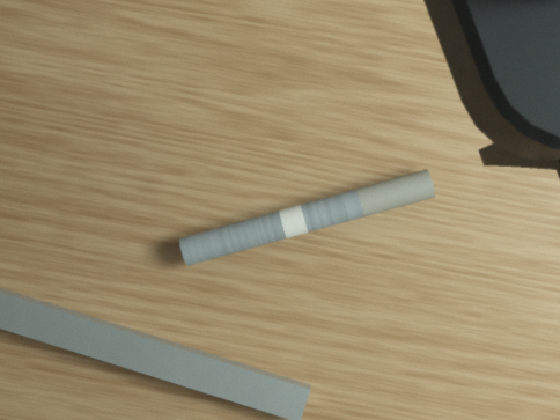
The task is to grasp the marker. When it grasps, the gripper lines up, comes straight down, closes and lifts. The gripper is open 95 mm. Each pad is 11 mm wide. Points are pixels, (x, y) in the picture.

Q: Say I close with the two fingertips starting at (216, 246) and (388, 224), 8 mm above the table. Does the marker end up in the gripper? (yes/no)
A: no
